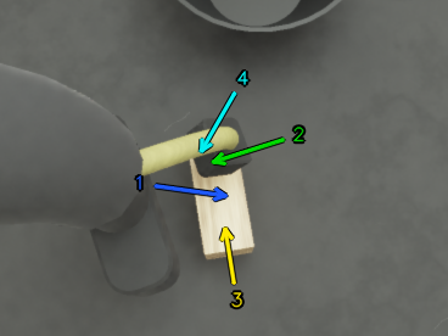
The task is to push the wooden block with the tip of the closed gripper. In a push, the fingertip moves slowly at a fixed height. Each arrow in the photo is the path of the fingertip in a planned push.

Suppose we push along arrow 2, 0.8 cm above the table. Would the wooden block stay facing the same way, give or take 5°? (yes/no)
no
